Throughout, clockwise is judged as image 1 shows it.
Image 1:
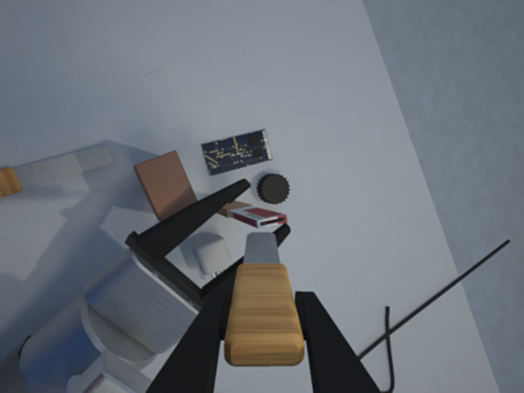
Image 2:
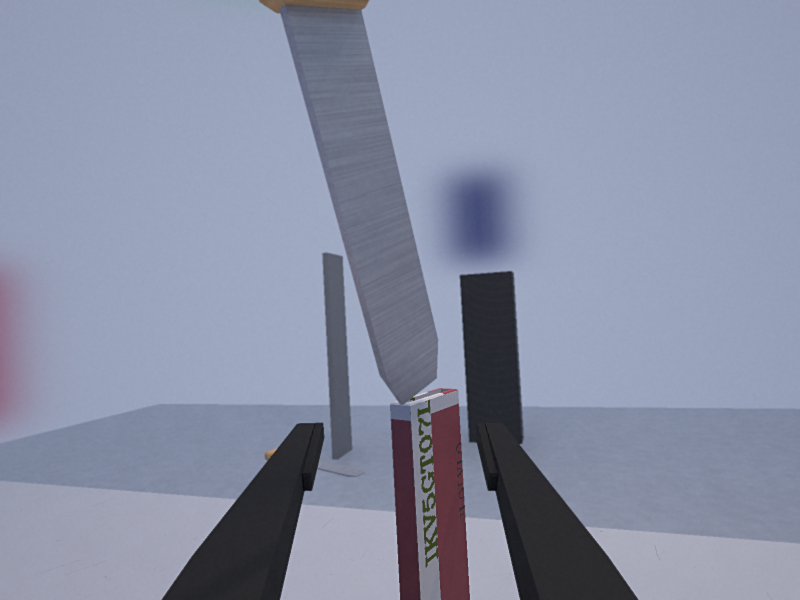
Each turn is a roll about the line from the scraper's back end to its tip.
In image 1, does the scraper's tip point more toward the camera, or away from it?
away
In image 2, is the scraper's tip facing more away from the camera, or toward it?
away
